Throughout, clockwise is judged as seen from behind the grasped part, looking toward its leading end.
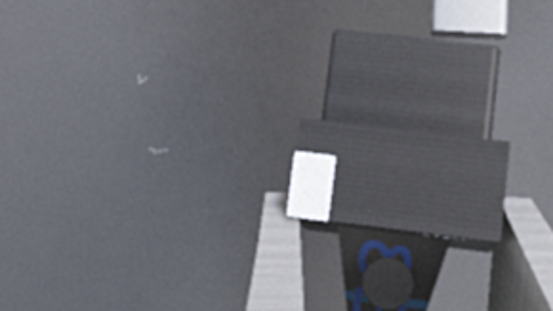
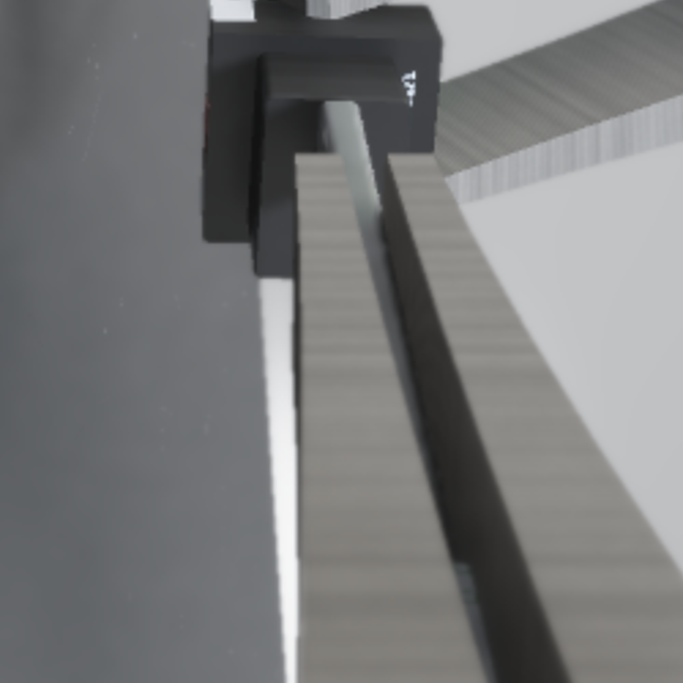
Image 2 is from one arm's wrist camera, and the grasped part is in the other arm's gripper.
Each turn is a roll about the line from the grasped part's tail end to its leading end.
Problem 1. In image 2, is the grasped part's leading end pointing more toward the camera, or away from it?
toward
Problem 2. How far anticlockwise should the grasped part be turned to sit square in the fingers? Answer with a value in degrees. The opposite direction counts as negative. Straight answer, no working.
-7
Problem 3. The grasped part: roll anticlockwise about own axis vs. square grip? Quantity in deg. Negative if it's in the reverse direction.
7
